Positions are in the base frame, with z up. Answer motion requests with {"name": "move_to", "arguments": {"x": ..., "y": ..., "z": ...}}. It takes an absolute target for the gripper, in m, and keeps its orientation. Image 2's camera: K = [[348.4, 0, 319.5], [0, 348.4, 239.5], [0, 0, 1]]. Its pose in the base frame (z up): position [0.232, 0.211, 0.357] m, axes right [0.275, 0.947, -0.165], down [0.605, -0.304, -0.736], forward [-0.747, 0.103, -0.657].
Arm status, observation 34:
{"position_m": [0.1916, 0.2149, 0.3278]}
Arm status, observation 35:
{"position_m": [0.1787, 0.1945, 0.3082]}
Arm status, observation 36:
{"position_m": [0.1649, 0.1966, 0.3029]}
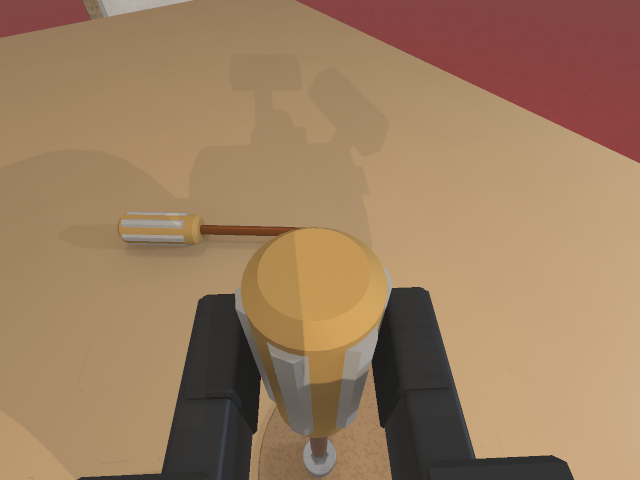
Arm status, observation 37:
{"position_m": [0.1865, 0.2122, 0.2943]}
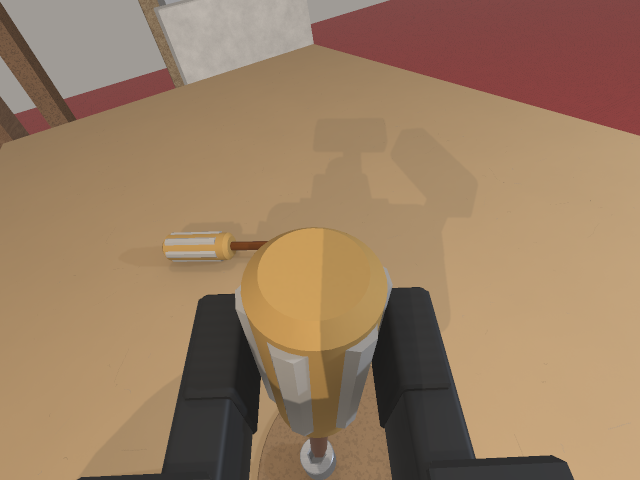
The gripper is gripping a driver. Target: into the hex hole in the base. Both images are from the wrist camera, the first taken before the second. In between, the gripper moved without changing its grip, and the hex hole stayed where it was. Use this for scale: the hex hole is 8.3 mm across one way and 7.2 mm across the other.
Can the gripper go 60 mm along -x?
{"name": "move_to", "arguments": {"x": 0.1265, "y": 0.2122, "z": 0.2943}}
